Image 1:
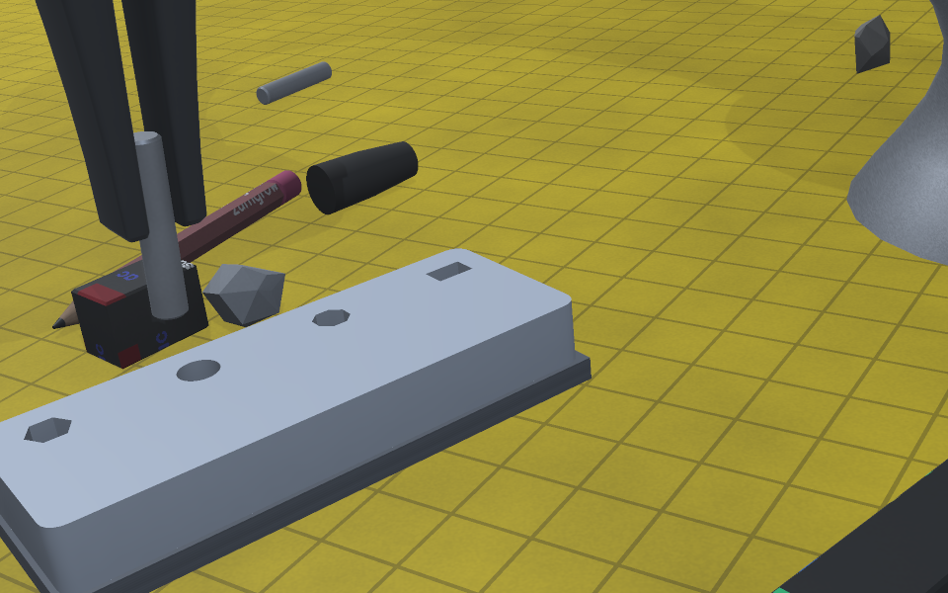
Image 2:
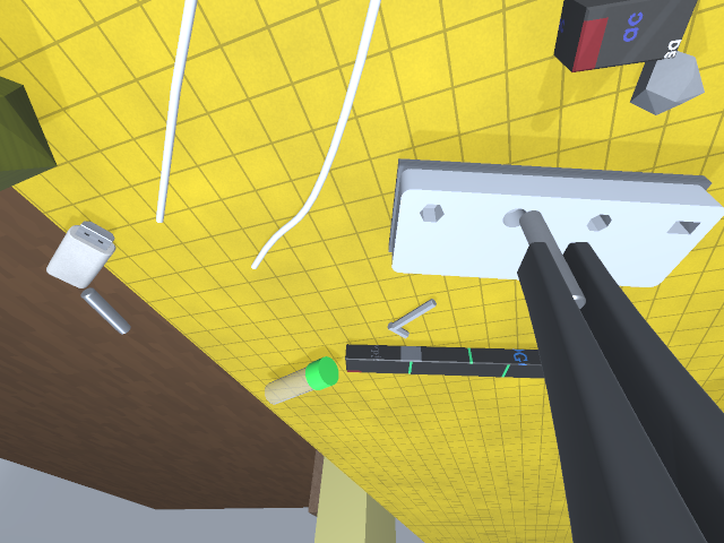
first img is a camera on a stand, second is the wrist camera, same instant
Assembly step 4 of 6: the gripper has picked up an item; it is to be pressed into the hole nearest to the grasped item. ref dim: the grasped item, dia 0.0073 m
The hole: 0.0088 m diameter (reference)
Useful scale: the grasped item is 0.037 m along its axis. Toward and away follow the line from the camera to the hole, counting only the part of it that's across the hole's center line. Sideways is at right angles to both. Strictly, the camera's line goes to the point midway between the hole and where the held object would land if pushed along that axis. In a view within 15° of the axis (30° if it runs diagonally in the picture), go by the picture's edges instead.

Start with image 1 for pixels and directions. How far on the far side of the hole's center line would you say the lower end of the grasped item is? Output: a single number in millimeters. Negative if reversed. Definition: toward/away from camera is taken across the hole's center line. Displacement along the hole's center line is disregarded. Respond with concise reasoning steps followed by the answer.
Image 1: tip at (170, 313), hole at (198, 370)
Image 2: tip at (529, 217), hole at (515, 218)
Let g be the gap along the axis, d the offset away from image 1's camera, and s the offset to the right in image 1
s ≈ -2.9 mm
In image 1 it looks 12.4 mm out along the axis: 0.89 g + 0.45 d = 12.4
In image 2 it looks 4.2 mm across the axis (right is positive): 0.8 d + 0.6 s = 4.2
Solving: g = 10.2 mm, d = 7.4 mm
Final answer: +7.4

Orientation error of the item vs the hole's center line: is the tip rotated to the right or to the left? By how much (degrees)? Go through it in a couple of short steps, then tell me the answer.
Tip at (170, 313)
30 mm back along its center line: (147, 172)
If it were straight, that would be at (139, 173)
The difference has a component of 8.2 px to the right
At about 5.38 px/mm, that's 8.2 / 5.38 = 1.5 mm
Its tail end leans asin(1.5 / 30) = 3° that way, so its tip points to the left
Final answer: 3 deg left

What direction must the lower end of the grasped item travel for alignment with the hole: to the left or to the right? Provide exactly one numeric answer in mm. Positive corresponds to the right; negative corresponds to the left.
+2.9
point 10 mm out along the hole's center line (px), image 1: (188, 325)
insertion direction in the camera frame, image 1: [0.10, 0.90, 0.43]
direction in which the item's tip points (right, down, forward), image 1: [0.05, 0.91, 0.42]
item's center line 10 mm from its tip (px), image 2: (539, 237)
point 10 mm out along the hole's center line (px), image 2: (522, 235)
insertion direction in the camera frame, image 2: [0.05, -0.72, 0.69]
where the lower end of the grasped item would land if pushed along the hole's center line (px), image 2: (522, 200)
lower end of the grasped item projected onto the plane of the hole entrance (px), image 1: (180, 357)
